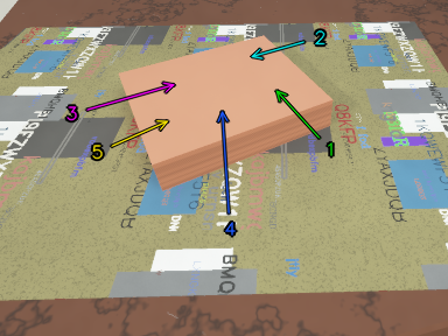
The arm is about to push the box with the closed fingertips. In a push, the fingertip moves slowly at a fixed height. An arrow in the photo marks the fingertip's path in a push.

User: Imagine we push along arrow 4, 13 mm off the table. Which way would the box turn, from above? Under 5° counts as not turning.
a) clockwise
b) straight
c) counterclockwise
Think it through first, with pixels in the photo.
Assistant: The push goes from (228, 213) to (222, 112).
In the photo, it goes mostly up.
The center of mass is at (222, 99).
The push's line passes through the center of mass.
Pushing up, through the center of mass, slides it with almost no turn.
Answer: b
